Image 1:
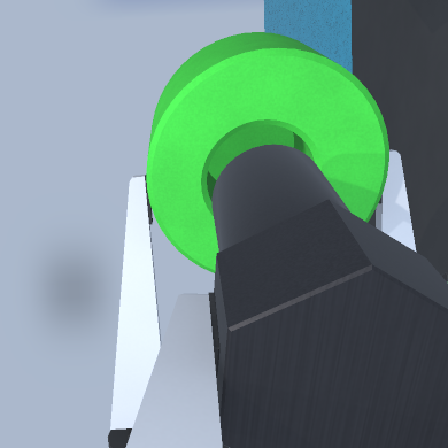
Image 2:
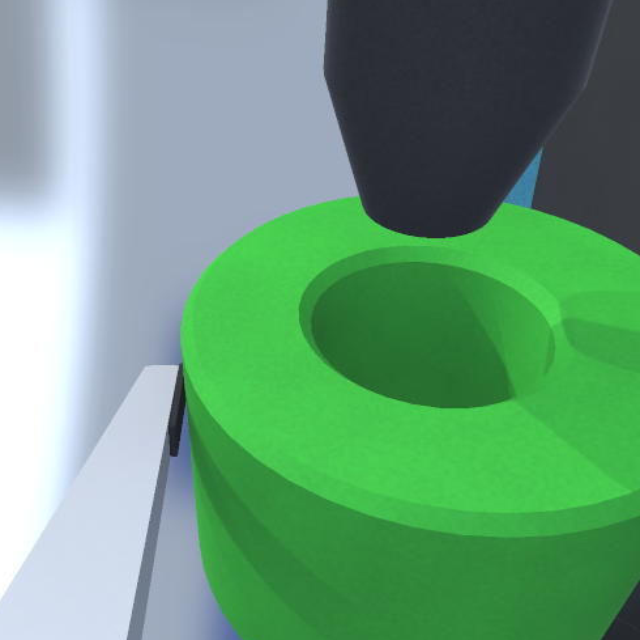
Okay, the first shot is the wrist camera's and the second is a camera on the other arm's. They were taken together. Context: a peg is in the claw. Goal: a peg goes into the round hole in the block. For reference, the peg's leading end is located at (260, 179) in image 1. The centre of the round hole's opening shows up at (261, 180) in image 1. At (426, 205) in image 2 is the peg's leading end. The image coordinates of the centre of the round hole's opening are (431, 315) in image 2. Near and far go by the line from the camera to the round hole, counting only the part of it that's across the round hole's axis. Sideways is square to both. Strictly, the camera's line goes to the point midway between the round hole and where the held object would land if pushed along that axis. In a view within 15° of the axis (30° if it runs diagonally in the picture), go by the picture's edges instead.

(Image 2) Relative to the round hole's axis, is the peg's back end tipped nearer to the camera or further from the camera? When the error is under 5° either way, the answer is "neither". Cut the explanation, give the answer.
neither
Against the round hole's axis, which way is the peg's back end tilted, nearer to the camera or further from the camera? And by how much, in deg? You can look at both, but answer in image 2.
0°
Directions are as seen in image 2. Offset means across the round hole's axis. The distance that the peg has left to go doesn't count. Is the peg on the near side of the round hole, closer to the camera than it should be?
No
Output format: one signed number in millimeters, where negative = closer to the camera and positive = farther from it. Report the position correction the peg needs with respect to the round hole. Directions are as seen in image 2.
-4.6
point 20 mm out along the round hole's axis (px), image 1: (269, 200)
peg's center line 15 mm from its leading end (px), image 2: (444, 99)
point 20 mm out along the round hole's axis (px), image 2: (455, 195)
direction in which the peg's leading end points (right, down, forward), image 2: [0.05, 0.74, 0.67]
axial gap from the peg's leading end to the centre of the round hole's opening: 15.8 mm
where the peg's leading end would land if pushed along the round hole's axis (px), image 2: (410, 295)
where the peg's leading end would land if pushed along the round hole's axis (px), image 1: (254, 165)
